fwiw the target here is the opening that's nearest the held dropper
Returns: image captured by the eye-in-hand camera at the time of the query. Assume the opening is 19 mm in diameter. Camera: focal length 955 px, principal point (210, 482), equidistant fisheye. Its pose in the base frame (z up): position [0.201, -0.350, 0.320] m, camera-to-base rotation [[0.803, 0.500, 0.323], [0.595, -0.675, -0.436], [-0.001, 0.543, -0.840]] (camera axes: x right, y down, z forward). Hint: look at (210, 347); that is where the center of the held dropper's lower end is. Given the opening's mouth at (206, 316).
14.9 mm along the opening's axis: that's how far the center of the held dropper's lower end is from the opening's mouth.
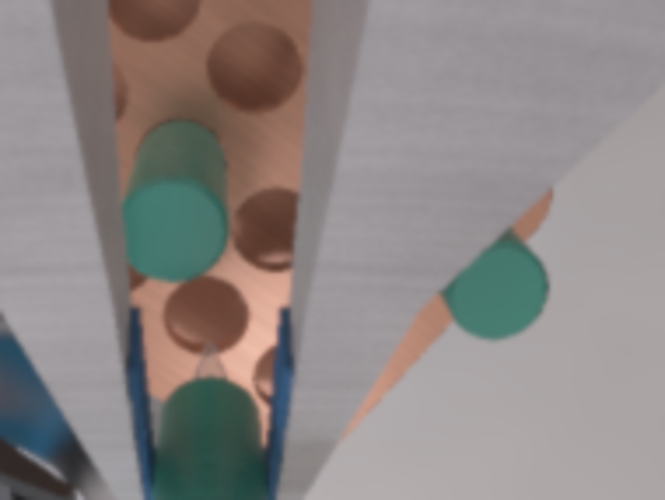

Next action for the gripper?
It's lined up and straight, so guide it straight in.
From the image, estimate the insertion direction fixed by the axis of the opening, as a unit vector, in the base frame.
[0.00, 0.00, -1.00]
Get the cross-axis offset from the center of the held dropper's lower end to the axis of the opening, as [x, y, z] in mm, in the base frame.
[-1.1, 0.0, 0.0]
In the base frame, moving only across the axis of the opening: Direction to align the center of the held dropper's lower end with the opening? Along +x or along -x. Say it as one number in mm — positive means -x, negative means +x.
1.1
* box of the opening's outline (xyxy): [163, 276, 249, 355]
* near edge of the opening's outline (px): (206, 276)
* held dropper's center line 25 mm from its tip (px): (210, 409)
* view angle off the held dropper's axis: 27 degrees
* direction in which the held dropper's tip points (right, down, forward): [0.00, -0.57, 0.82]
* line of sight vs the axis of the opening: 23 degrees
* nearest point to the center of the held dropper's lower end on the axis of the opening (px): (206, 345)
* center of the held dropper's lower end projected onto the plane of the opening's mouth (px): (210, 319)
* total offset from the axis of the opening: 1.1 mm
